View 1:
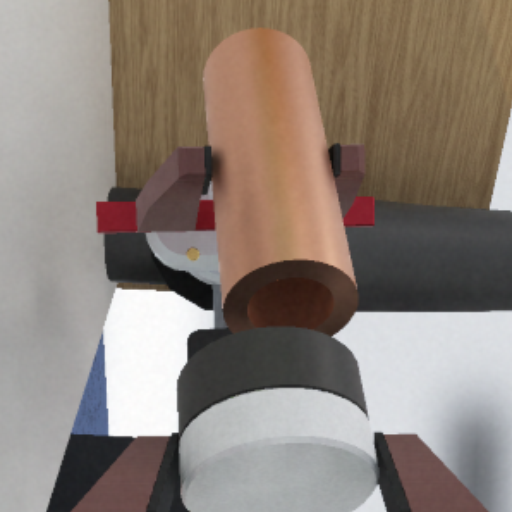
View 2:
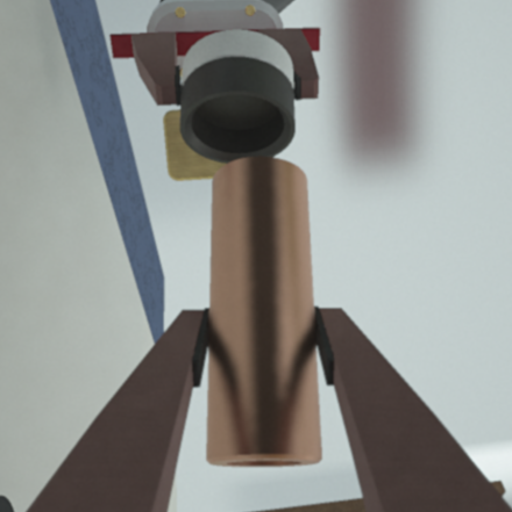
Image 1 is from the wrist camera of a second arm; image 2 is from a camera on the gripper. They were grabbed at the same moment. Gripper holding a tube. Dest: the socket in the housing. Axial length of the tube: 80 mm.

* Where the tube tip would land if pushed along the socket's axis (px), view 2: [258, 132]
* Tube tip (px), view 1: [290, 307]
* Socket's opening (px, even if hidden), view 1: [268, 385]
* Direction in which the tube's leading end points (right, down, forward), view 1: [0.09, 0.82, -0.56]
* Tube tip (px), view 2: [259, 184]
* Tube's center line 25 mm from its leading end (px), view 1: [278, 224]

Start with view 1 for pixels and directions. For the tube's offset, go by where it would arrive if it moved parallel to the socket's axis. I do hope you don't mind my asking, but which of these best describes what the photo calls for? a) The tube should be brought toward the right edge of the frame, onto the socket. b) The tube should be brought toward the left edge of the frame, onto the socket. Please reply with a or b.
b

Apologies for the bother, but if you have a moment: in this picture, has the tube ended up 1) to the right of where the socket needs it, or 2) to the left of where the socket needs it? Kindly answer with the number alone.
1
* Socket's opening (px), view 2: [237, 131]
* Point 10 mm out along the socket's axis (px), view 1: [263, 345]

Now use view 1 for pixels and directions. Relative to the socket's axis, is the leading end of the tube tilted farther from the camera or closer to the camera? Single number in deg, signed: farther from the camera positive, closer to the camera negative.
0
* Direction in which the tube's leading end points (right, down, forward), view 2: [-0.01, -0.93, 0.38]
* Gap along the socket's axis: 19 mm
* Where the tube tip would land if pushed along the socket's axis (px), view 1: [301, 381]
